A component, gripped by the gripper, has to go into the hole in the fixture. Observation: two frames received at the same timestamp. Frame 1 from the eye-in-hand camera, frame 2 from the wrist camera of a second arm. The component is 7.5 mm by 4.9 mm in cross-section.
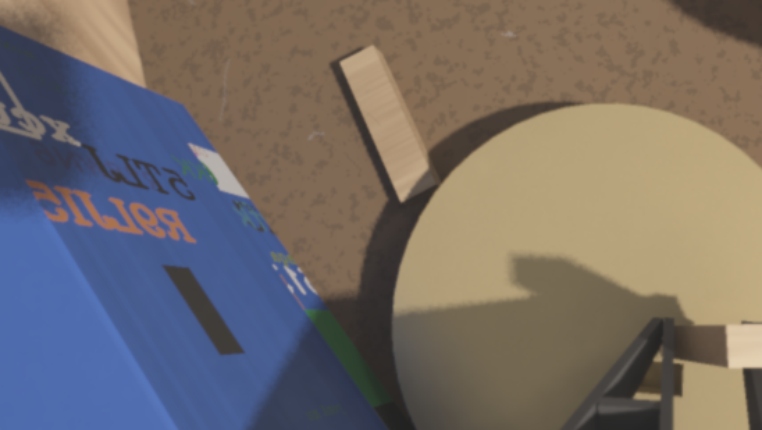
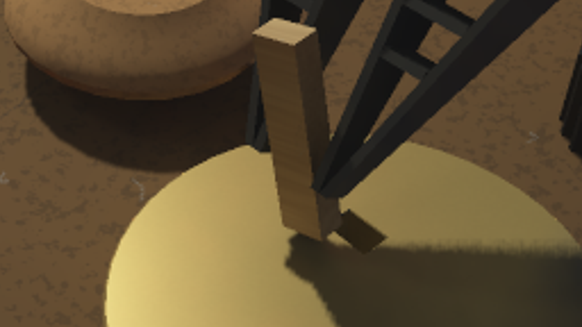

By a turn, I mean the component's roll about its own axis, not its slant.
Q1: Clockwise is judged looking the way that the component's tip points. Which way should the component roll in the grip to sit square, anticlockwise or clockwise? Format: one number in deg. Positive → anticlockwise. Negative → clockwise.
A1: -4
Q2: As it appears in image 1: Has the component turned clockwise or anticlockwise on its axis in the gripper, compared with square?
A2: anticlockwise
